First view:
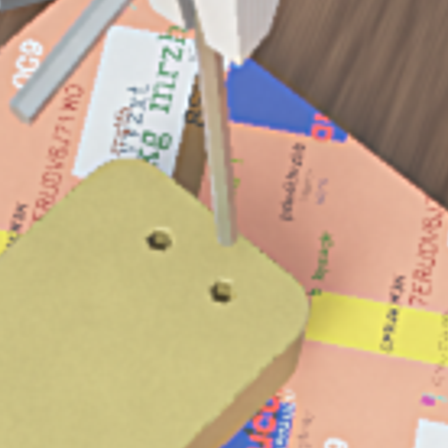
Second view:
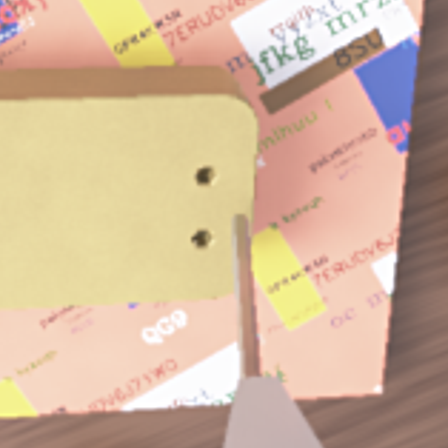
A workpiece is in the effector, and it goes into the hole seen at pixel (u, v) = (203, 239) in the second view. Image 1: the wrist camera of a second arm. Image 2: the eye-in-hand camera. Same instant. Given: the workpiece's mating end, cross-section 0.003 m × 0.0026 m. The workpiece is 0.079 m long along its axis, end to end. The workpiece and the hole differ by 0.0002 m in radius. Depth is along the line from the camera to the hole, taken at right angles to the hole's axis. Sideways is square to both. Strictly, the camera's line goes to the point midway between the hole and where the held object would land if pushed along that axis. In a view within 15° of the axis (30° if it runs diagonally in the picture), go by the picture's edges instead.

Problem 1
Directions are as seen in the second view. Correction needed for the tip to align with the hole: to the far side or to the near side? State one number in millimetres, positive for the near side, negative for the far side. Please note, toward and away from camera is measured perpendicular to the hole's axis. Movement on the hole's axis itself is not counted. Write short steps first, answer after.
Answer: The second view: tip at x=239, y=220, hole at x=203, y=239
The first view: tip at x=227, y=237, hole at x=222, y=290
Let g be the gap along the axis, d the offset away from the second view's camera, and s the offset to the right in the second view
s ≈ 6.7 mm
In the second view it looks -0.7 mm out along the axis: 0.5 g + 0.87 d - 0.03 s = -0.7
In the first view it looks 7.0 mm out along the axis: 0.5 g - 0.18 d + 0.85 s = 7.0
Solving: g = 2.0 mm, d = -1.7 mm
Answer: -1.7
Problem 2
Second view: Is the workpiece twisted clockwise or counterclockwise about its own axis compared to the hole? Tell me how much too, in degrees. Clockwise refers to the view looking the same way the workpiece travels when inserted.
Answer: Hard to tell from this view: probably between 21 deg clockwise and 15 deg counterclockwise. I'd look again from closer, or from another side.
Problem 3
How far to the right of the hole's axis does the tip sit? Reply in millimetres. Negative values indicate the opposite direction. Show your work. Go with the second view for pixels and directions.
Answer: Tip at x=239, y=220, hole at x=203, y=239
Gap along the axis ≈ 2.1 mm
Pushed straight in, it lands at x=237, y=214
Its miss has a component of 40.5 px right
Scale that way ≈ 6.06 px/mm
Offset = 40.5 / 6.06 = 6.7 mm
Answer: +6.7
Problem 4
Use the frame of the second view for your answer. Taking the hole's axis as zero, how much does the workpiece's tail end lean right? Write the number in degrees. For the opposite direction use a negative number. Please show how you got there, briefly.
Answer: Tip at x=239, y=220
30 mm back along its center line: x=246, y=315
If it were straight, that would be at x=282, y=316
The difference has a component of 33.1 px left
At about 7.01 px/mm, that's 33.1 / 7.01 = 4.7 mm
Its tail end leans asin(4.7 / 30) = 9° that way, so its tip points right
Answer: -9
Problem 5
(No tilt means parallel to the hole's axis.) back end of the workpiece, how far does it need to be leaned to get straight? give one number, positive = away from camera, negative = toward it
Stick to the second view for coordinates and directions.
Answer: +4°
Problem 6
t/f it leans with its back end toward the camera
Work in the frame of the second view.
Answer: true
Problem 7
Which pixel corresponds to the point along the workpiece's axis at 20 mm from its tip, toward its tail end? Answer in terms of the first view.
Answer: x=221, y=170
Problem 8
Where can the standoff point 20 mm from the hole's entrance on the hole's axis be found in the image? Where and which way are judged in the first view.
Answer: x=235, y=209
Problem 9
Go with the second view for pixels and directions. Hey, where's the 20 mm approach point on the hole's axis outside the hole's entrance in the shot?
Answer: x=226, y=300
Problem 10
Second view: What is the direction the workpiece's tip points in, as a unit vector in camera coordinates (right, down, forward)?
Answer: [0.02, -0.36, 0.93]
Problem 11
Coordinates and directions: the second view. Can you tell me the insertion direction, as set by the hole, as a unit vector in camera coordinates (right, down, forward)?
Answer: [-0.15, -0.37, 0.92]
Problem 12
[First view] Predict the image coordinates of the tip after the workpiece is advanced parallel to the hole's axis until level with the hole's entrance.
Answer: x=226, y=245
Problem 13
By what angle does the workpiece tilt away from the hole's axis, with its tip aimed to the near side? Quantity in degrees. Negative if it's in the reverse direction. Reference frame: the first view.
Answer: -8
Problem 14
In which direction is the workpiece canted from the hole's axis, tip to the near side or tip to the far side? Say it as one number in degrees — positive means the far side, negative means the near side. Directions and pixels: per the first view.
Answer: +8
